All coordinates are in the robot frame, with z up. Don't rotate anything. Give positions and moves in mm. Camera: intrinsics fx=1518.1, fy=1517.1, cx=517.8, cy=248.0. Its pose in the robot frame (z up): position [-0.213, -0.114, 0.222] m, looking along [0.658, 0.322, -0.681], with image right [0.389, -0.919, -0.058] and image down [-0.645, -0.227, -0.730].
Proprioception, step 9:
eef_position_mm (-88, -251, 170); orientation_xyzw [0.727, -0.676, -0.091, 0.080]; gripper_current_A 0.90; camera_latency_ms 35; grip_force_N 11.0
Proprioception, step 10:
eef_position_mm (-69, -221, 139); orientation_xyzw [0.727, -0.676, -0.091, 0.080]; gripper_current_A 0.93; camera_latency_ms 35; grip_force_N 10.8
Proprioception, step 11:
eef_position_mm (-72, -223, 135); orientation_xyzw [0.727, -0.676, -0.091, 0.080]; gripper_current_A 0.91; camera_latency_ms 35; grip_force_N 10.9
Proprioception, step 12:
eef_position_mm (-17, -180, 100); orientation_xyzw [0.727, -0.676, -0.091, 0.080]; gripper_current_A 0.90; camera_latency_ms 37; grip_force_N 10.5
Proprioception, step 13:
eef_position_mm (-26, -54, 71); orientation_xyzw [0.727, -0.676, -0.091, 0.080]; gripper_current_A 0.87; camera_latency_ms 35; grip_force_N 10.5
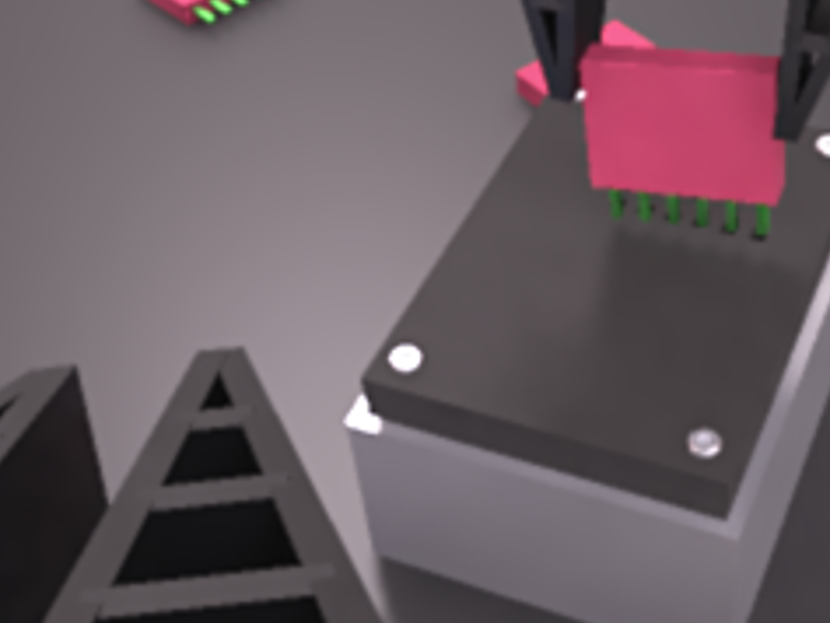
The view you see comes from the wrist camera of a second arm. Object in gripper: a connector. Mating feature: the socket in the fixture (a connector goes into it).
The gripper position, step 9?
(-88, -251, 170)

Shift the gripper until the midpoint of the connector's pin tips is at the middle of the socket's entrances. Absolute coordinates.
(-22, -52, 68)

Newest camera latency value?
35 ms
